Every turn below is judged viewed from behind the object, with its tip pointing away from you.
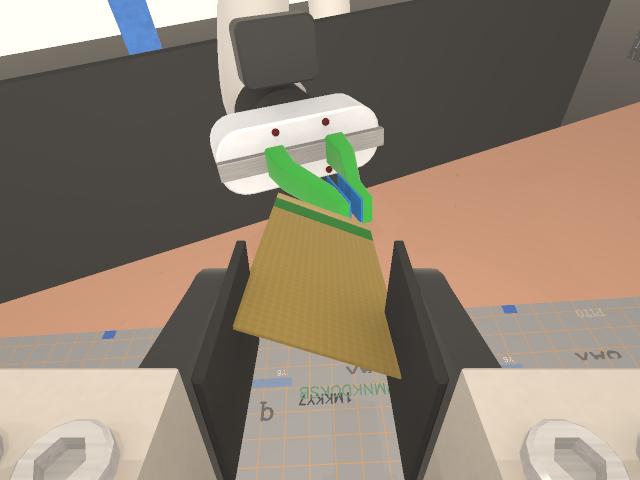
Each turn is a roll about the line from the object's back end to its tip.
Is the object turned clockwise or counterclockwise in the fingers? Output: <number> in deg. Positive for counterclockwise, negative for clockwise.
-21
